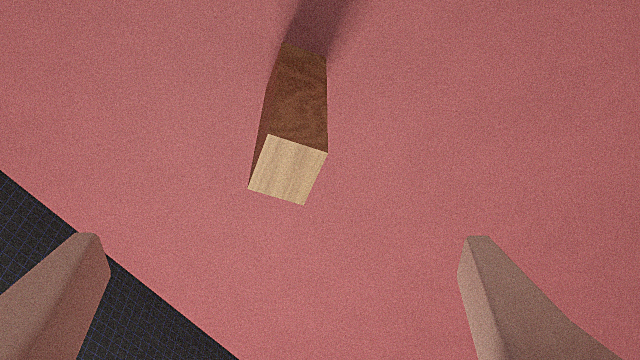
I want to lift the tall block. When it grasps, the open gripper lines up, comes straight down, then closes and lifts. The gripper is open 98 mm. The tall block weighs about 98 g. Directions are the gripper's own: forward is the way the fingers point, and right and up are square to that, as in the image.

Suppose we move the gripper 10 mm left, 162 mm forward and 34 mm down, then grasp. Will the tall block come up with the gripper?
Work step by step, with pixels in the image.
Open fingertips: (196, 91) and (371, 92)
Their height above the table: 92 mm
Way in: clear.
The fingers overlap it by 32 mm from their tips.
They meet a corner or a slope.
That's too steep for friction to hold.
Answer: No
